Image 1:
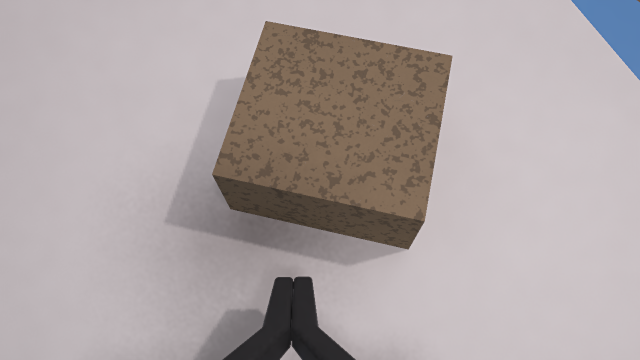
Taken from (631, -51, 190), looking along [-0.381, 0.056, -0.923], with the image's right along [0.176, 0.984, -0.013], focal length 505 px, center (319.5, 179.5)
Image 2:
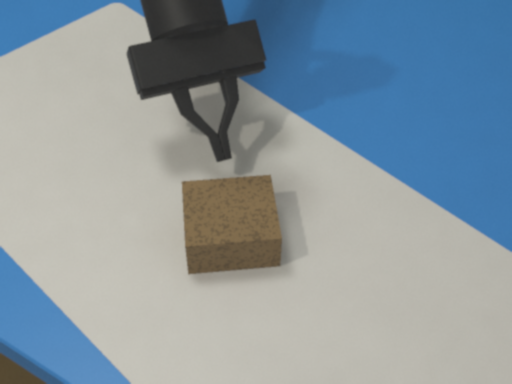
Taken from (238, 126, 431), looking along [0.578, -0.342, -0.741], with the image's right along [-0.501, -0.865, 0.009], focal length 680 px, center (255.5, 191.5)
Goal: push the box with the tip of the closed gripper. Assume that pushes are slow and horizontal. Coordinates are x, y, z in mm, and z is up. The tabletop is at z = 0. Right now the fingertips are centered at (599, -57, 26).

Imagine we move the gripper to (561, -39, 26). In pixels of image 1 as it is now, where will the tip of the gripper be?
(324, 173)

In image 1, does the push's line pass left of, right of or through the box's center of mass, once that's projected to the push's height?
Through it

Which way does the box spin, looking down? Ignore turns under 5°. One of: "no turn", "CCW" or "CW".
no turn

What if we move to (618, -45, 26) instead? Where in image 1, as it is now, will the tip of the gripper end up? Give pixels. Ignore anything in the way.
(339, 344)

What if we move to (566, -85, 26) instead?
(198, 209)
